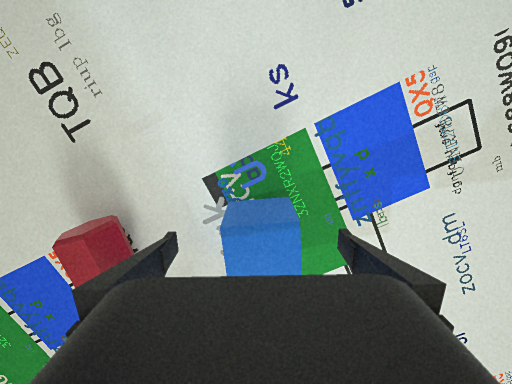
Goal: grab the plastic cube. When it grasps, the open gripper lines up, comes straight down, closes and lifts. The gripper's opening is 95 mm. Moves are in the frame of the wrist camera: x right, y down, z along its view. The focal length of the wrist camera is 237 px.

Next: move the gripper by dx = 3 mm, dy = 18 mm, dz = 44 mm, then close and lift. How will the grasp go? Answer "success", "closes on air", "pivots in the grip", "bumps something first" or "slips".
success

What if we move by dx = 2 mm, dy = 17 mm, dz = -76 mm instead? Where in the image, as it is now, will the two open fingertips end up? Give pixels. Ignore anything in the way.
(95, 359) and (440, 354)

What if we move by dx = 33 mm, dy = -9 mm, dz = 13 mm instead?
(234, 223) and (380, 220)

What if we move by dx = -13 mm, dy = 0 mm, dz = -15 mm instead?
(143, 247) and (322, 244)

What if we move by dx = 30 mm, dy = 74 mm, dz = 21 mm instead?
(231, 342) and (370, 340)

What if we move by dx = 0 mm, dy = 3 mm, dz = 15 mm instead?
(185, 241) and (329, 238)

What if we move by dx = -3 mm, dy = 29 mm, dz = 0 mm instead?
(173, 290) and (333, 287)

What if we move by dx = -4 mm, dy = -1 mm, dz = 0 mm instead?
(170, 239) and (330, 236)
